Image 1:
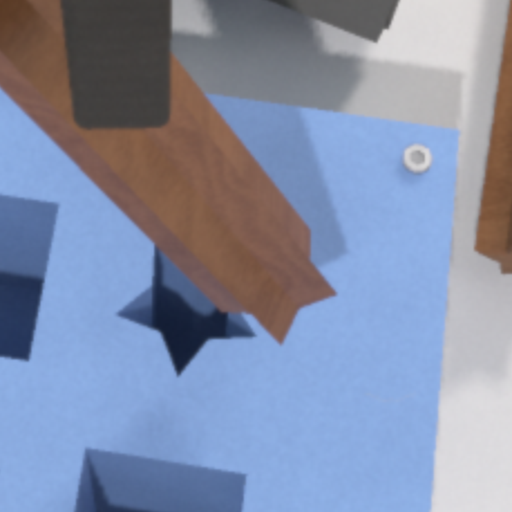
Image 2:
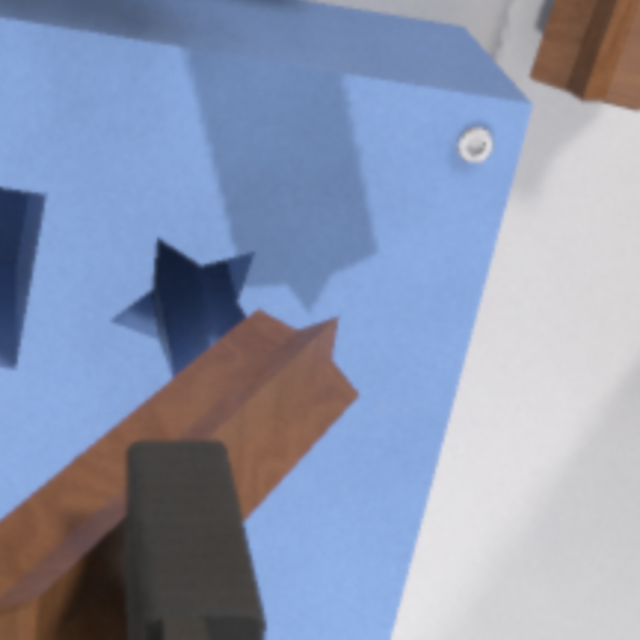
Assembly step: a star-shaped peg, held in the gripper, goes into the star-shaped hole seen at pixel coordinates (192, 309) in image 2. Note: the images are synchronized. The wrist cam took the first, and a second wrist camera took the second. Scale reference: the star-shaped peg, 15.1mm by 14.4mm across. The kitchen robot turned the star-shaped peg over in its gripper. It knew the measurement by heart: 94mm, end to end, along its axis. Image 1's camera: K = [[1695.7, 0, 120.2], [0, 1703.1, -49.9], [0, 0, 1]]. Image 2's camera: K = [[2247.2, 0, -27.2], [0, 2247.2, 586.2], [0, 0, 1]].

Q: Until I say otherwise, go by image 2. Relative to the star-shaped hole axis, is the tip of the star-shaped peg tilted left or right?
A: right
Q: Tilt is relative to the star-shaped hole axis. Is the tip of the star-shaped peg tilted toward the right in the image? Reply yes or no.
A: yes
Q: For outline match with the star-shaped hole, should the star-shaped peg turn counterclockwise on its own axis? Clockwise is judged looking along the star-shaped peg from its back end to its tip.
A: no
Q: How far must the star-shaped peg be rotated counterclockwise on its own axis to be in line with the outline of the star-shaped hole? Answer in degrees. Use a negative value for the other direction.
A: -10
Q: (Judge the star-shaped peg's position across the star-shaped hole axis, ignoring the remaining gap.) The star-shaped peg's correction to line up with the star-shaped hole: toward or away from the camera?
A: Toward
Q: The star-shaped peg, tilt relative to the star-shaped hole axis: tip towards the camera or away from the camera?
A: away
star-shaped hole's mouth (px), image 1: (189, 303)
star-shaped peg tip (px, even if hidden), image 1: (279, 285)
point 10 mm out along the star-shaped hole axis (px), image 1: (190, 279)
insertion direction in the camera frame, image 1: [0.02, 0.48, 0.88]
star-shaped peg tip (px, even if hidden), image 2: (296, 366)
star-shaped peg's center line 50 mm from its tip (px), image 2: (158, 497)
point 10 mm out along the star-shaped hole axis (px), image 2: (198, 336)
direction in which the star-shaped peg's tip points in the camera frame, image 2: [0.38, -0.33, 0.86]
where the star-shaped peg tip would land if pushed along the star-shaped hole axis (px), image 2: (283, 326)
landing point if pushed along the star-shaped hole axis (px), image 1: (272, 319)
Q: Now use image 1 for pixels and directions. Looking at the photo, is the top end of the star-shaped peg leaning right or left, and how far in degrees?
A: Left, 22°
